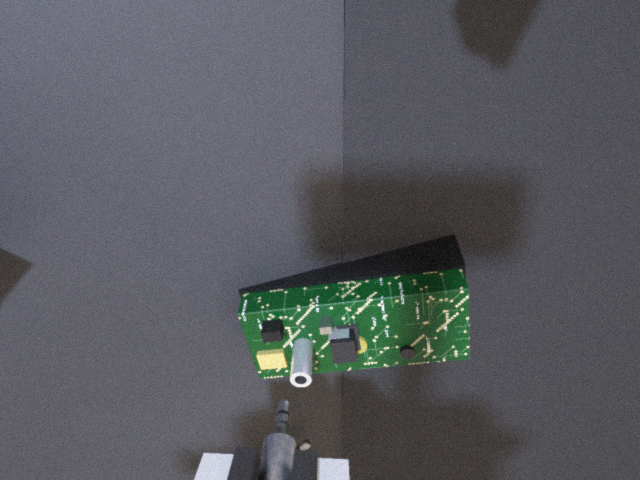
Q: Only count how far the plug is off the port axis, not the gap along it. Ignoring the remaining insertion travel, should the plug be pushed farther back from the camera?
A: No.
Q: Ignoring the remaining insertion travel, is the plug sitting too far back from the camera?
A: Yes.
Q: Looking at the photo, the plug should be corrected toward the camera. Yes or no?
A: Yes
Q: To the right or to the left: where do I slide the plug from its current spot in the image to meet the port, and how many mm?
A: To the right, 4.4 mm
